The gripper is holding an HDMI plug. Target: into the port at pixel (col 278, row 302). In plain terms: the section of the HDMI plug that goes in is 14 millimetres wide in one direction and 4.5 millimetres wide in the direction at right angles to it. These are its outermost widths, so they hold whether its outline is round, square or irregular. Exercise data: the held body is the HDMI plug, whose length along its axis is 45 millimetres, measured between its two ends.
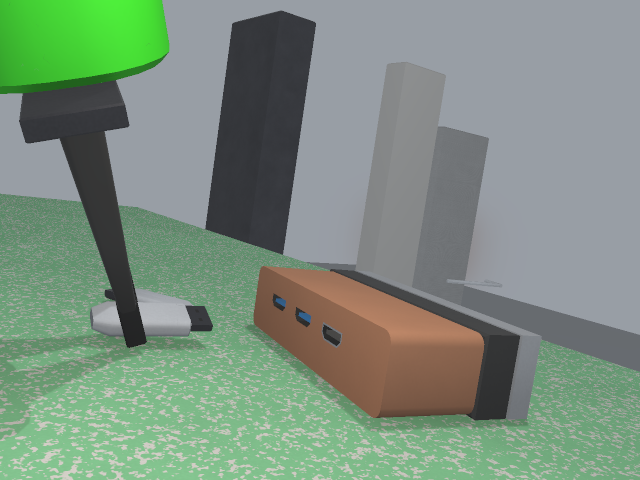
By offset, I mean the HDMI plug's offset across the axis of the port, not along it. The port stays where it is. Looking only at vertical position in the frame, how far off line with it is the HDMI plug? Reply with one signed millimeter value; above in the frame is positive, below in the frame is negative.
-8.6 mm
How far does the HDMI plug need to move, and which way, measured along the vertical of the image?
8.6 mm toward the top
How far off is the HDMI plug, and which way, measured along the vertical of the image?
8.6 mm toward the bottom
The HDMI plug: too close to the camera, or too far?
Too close
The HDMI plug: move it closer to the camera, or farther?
Farther
